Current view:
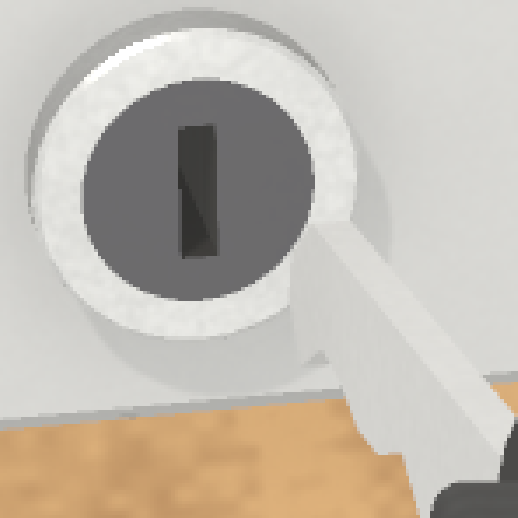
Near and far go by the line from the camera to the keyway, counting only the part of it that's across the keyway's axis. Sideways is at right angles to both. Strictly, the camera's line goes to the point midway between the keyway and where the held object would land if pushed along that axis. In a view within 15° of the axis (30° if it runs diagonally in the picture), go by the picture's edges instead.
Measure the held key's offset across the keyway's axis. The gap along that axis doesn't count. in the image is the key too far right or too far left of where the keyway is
too far right
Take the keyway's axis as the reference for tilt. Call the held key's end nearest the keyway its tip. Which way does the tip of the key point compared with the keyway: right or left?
Left
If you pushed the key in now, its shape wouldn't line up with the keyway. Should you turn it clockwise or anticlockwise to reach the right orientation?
Turn it anticlockwise.
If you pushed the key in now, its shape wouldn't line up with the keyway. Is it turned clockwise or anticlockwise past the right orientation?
It's turned clockwise past it.
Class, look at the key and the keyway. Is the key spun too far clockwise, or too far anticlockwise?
clockwise
